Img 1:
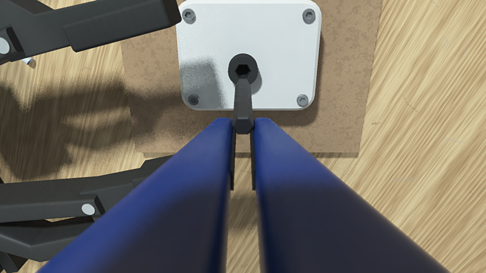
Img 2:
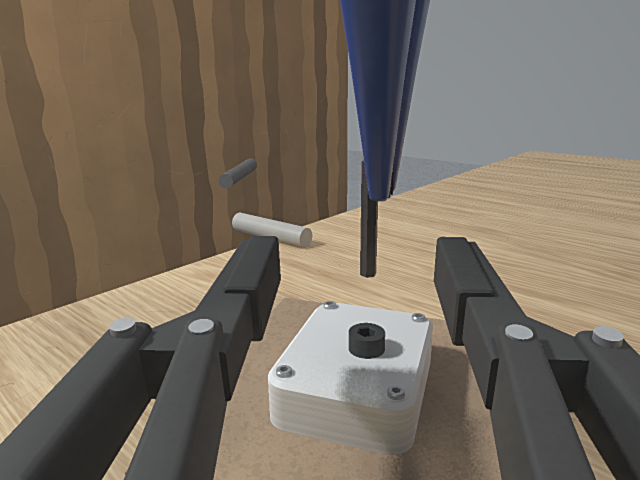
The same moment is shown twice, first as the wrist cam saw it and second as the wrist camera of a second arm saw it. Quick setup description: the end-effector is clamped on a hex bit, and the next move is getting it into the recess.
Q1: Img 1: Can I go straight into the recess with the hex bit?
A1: Yes. It's lined up and straight, so guide it straight in.

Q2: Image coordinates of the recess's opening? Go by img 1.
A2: [243, 71]

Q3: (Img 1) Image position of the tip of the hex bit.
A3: [243, 85]

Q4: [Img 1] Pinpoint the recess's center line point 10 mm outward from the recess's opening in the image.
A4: [243, 78]

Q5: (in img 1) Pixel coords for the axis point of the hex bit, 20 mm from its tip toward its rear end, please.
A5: [243, 105]

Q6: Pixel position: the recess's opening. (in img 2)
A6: [366, 331]

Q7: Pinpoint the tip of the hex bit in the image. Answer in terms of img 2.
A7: [368, 275]

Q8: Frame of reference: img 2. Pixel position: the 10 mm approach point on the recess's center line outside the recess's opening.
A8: [367, 303]

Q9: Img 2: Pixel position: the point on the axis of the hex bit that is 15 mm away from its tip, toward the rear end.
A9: [369, 228]

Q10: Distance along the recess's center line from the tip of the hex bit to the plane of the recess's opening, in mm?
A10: 20 mm

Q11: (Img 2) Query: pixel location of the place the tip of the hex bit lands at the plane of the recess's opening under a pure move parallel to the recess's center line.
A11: [366, 331]

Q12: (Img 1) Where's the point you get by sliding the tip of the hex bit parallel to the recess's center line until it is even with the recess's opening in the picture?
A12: [243, 71]

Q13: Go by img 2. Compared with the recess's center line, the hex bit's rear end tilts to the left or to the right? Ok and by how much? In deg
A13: 0 deg
